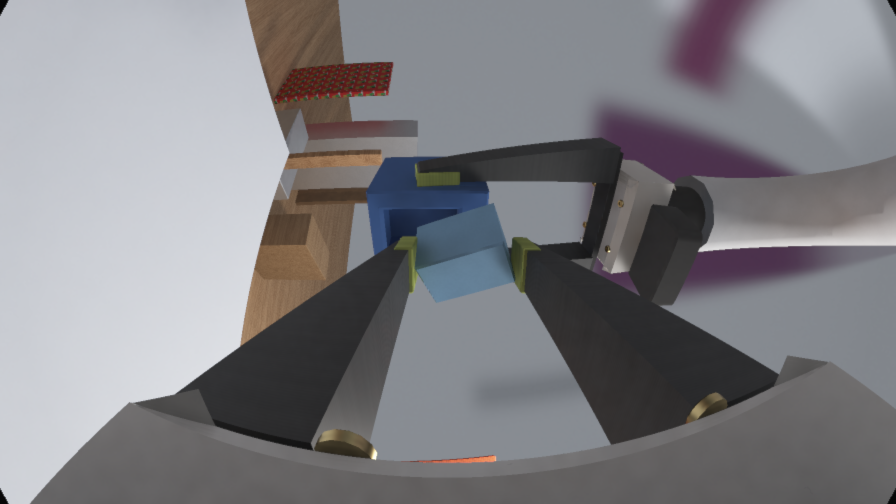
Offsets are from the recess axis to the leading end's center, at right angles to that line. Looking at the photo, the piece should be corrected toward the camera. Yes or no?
No

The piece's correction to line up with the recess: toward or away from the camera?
Away

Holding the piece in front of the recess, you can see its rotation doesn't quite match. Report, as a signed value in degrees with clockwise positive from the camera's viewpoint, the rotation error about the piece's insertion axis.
-21 degrees

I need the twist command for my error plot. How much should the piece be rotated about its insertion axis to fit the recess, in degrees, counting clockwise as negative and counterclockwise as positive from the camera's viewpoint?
-21°

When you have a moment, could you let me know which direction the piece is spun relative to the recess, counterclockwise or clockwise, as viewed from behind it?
Counterclockwise

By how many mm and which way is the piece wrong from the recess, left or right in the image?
21.6 mm right

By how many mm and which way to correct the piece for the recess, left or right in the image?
21.6 mm left

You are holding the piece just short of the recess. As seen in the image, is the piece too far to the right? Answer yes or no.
Yes

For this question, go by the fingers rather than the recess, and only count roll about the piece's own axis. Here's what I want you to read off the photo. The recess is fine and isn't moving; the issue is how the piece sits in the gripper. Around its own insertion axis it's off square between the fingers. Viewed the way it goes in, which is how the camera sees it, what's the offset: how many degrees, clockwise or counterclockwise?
21 degrees counterclockwise

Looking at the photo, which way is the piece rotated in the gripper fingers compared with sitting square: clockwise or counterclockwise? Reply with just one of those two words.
counterclockwise

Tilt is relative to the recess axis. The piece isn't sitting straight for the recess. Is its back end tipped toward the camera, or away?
Away

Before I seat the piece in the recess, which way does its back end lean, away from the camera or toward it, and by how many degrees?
Away from the camera, by 7 degrees.

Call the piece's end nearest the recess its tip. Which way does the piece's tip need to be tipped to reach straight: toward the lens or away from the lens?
Away from the lens, by 7°.
